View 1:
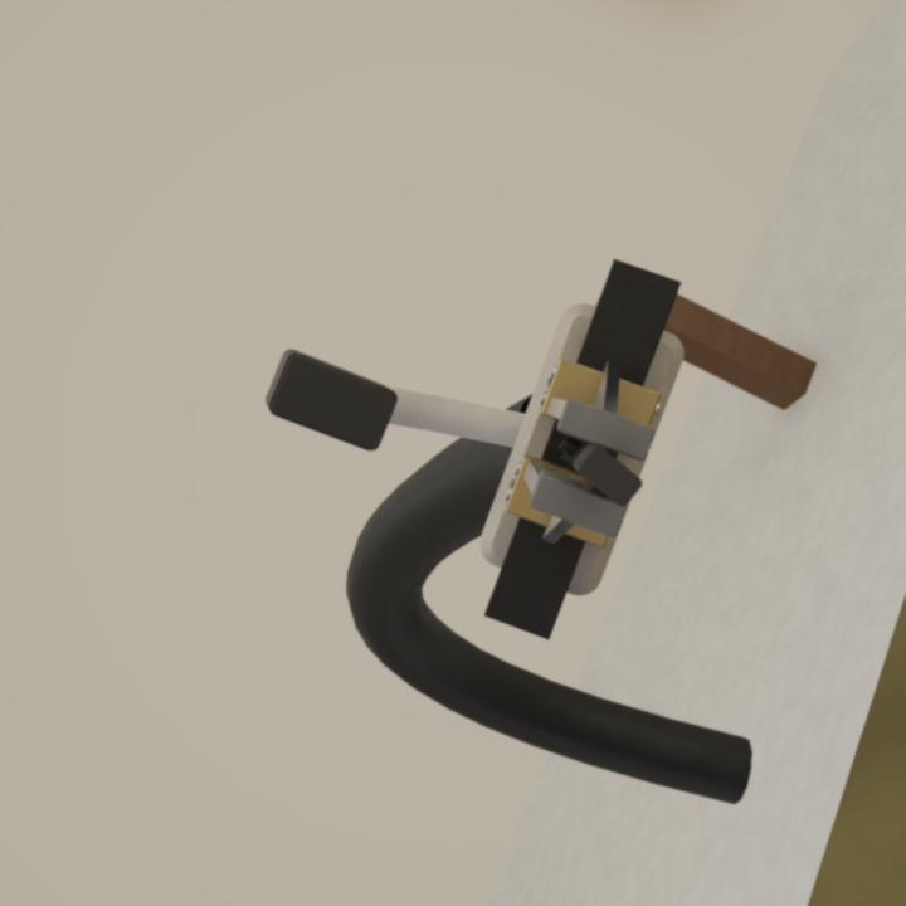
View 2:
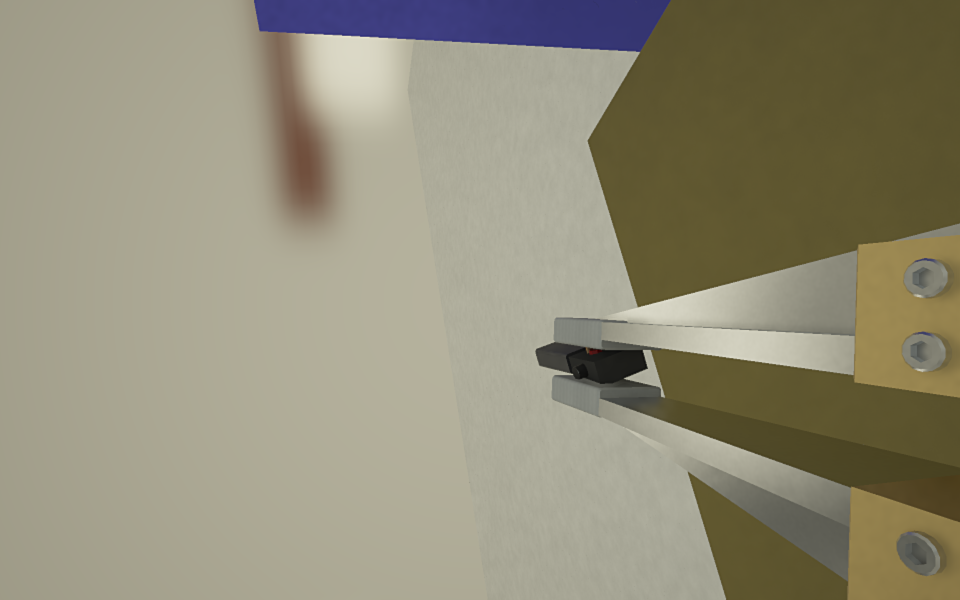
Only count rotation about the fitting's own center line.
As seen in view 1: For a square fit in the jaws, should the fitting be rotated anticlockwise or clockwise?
Anticlockwise
